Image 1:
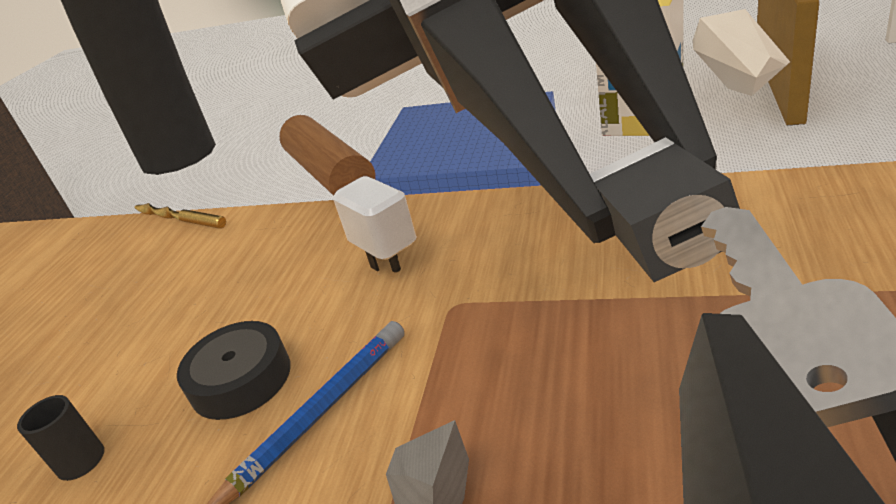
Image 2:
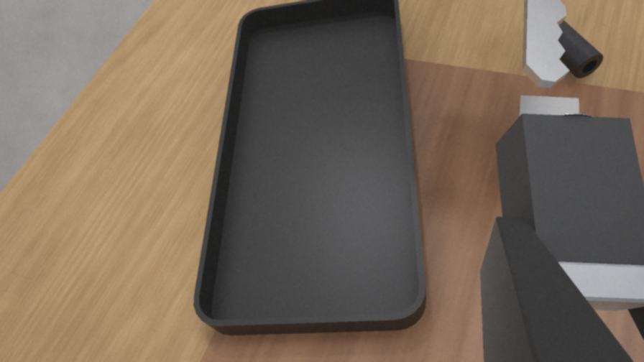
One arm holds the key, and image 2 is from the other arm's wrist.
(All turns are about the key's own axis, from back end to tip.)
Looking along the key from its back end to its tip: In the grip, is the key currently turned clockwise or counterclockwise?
Counterclockwise
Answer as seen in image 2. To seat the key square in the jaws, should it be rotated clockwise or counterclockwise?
Counterclockwise
